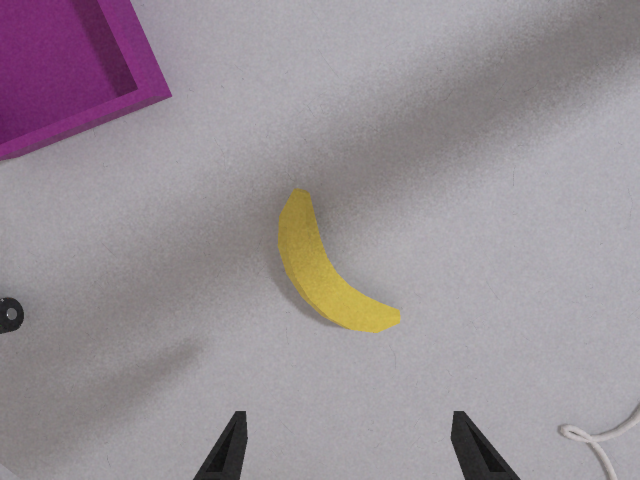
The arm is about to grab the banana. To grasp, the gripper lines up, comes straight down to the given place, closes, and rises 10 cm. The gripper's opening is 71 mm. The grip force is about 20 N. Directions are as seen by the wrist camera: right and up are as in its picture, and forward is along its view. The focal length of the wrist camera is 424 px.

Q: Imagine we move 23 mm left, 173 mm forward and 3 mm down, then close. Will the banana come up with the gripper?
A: No
